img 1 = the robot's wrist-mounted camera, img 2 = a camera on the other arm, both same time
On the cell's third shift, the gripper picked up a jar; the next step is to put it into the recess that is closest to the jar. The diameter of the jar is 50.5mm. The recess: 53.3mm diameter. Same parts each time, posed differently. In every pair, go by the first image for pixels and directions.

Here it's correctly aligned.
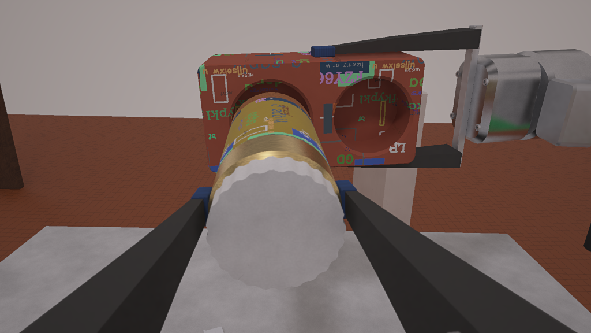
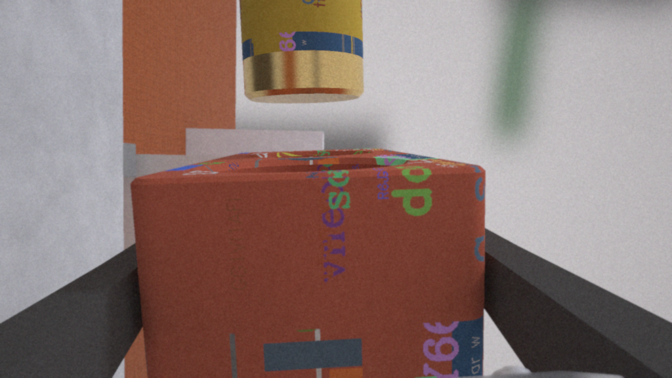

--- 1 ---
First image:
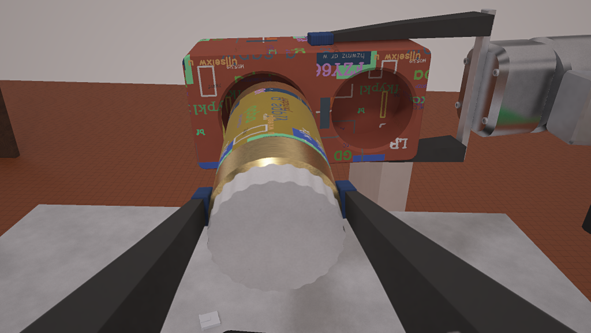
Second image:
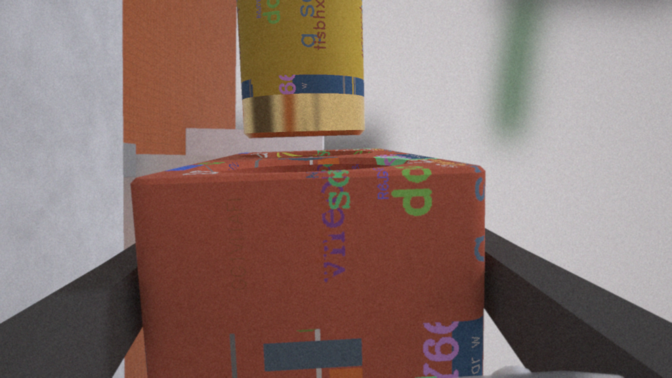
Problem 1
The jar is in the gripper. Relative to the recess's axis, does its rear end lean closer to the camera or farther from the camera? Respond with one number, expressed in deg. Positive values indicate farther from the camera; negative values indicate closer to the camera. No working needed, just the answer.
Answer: 0

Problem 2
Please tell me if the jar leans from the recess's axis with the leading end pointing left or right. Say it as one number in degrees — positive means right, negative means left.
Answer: 0

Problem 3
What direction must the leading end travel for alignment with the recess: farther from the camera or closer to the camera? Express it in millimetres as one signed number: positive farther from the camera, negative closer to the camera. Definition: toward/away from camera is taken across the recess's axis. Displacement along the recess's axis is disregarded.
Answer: -0.4

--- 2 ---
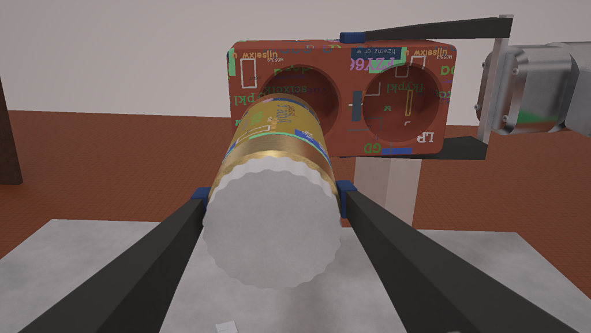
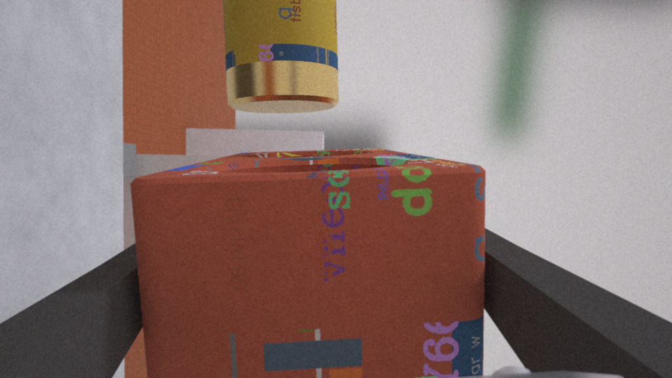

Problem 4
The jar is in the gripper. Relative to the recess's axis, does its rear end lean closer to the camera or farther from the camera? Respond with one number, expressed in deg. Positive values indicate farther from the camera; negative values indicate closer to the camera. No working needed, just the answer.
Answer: -1

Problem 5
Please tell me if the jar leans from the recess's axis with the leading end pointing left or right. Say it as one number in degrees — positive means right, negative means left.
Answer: 3

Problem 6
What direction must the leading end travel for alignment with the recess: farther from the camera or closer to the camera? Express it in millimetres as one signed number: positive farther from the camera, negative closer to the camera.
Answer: -7.0

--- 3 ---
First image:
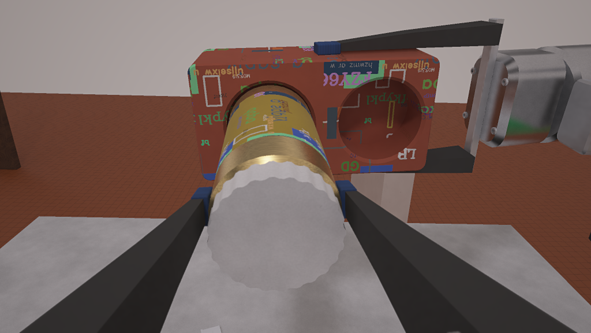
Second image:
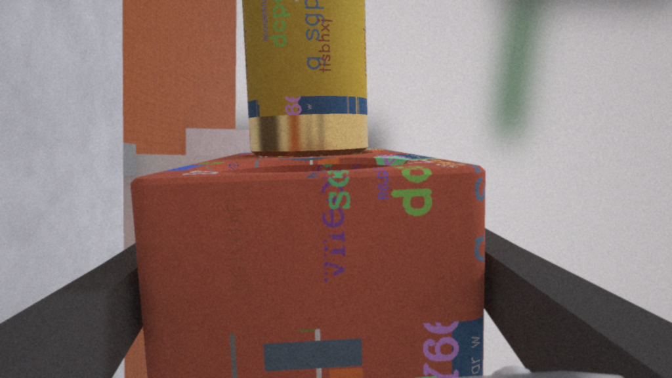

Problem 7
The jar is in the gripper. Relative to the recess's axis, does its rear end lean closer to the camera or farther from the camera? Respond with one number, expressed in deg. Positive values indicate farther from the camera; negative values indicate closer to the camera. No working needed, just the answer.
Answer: 0

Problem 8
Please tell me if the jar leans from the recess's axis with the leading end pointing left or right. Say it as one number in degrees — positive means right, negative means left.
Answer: 0

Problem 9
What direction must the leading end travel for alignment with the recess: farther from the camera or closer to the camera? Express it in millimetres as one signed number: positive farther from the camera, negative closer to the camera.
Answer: 1.2

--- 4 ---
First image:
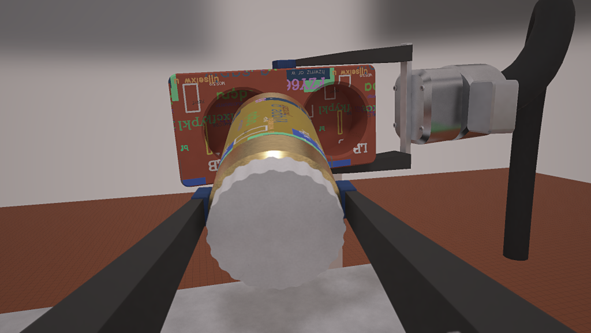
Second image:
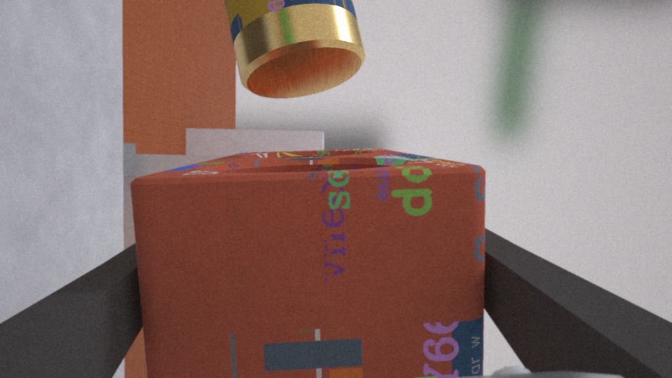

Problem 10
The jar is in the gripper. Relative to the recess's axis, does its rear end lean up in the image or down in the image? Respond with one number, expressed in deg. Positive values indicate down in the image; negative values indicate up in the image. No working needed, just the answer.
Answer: 11

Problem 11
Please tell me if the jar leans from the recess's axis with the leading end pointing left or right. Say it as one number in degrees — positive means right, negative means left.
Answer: 14

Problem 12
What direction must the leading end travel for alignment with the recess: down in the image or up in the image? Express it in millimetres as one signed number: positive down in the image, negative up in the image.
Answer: 1.1
